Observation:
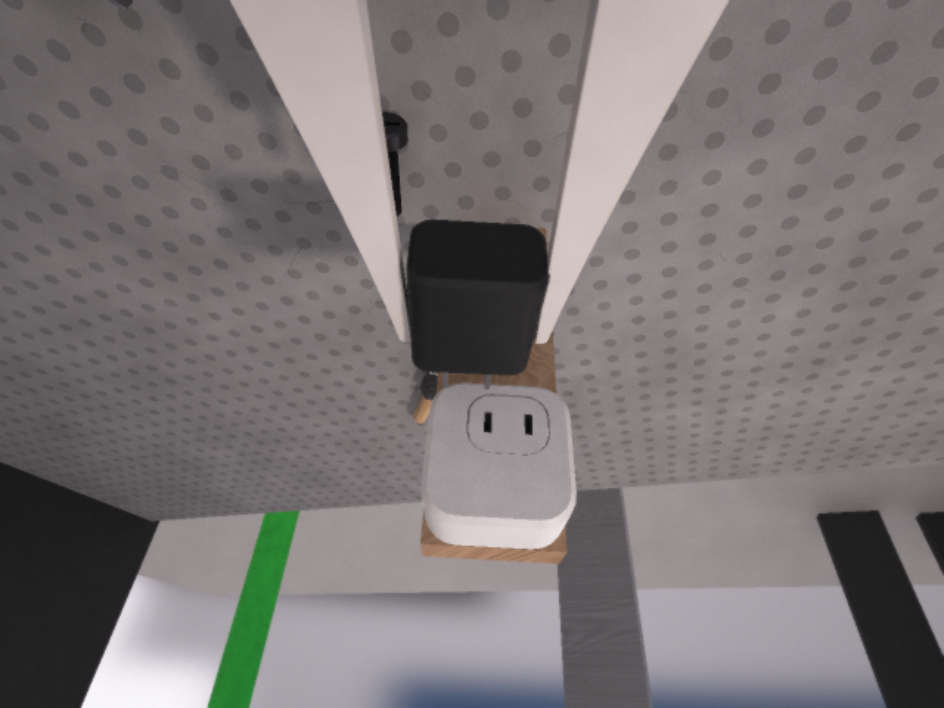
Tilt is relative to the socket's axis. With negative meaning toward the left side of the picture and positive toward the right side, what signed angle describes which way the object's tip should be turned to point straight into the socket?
+2°
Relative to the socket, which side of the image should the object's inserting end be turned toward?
Right
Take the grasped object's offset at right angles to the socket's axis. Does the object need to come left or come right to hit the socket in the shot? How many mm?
Right, 14 mm
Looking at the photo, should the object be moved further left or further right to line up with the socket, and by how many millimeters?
Further right, 14 mm
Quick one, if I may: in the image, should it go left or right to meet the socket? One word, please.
right
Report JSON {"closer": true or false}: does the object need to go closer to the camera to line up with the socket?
{"closer": true}
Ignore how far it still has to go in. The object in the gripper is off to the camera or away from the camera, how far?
Away from the camera, 9 mm.
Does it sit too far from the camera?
Yes.
